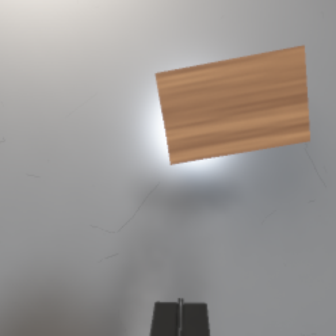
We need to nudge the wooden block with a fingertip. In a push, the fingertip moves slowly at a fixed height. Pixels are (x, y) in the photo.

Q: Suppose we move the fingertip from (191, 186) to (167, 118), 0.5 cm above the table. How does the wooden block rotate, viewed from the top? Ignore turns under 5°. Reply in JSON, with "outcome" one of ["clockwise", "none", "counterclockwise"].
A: {"outcome": "clockwise"}
